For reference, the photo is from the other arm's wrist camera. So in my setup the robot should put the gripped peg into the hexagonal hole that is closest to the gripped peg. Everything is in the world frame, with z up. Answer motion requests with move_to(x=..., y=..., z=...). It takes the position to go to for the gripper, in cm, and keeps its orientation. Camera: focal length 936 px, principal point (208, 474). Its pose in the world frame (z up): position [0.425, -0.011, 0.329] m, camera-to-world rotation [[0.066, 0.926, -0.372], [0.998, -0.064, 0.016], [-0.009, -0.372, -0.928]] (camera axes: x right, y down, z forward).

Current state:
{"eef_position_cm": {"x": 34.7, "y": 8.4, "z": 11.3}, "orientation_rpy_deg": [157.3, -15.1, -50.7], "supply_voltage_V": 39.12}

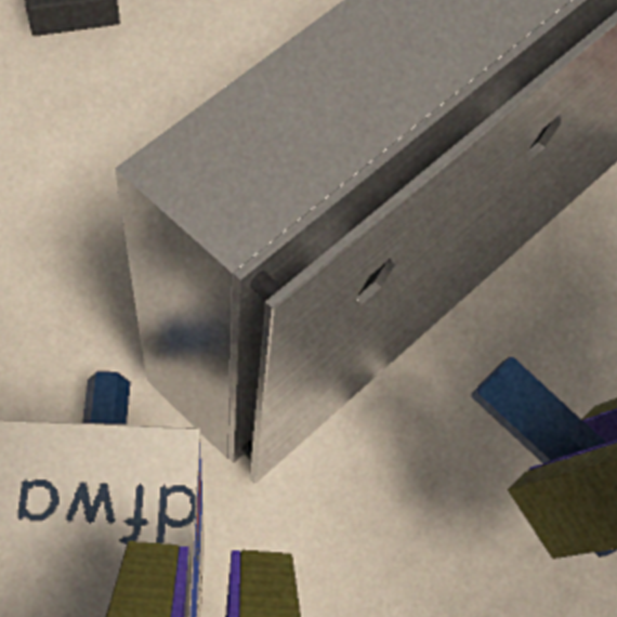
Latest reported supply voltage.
39.12 V
